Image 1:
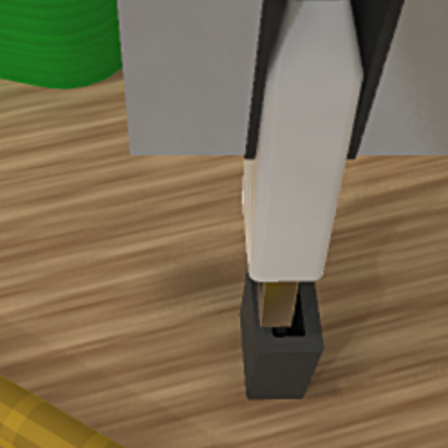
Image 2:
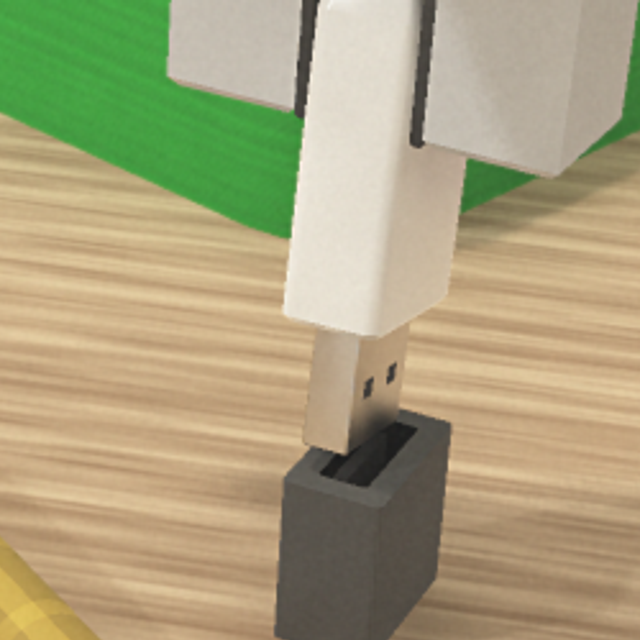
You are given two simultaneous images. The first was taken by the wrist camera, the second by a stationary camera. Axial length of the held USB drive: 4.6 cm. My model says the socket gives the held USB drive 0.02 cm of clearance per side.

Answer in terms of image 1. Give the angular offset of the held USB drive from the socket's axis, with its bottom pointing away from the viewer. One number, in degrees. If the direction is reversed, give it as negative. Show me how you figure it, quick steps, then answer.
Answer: If it were straight, the held USB drive would be seen about 33° from end-on
It's seen about 43° from end-on
Its upper end leans 43 - 33 = 10° away from the viewer, so its bottom points toward the viewer
Final answer: -10
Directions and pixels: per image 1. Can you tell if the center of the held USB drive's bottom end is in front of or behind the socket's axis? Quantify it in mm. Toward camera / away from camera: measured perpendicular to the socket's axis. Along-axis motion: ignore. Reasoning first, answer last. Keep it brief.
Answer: Image 1: bottom at (272, 296), socket at (285, 301)
Image 2: bottom at (349, 433), socket at (369, 451)
Let g be the gap along the axis, d the offset away from image 1's camera, and s the offset to the right in image 1
s ≈ -2.0 mm
In image 1 it looks 0.2 mm out along the axis: 0.54 g + 0.84 d + 0.02 s = 0.2
In image 2 it looks 1.5 mm out along the axis: 0.86 g + 0.4 d - 0.32 s = 1.5
Solving: g = 1.2 mm, d = -0.5 mm
Final answer: 0.5 mm in front
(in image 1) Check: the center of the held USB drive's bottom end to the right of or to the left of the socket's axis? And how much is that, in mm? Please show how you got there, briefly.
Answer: Bottom at (272, 296), socket at (285, 301)
Gap along the axis ≈ 1.3 mm
Pushed straight in, it lands at (271, 301)
Its miss has a component of 13.3 px to the left
Scale that way ≈ 6.67 px/mm
Offset = 13.3 / 6.67 = 2.0 mm
Final answer: 2.0 mm left
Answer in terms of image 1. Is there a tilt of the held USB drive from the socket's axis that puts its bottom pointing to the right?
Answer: Yes
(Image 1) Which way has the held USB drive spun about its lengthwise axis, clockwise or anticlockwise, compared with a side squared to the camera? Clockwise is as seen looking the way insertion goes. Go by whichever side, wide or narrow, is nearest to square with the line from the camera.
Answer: Anticlockwise
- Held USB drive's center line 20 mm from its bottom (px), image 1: (285, 189)
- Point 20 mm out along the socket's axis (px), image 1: (307, 217)
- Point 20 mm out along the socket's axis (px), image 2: (385, 255)
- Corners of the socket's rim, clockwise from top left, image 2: (372, 414), (419, 428), (366, 489), (317, 474)
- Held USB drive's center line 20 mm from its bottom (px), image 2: (377, 222)
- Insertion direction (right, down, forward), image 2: [-0.05, 0.82, 0.57]
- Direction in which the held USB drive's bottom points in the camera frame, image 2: [-0.11, 0.91, 0.41]
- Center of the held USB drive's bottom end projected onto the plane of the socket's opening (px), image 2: (349, 445)
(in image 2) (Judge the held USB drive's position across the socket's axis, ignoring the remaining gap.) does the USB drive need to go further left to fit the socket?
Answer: no
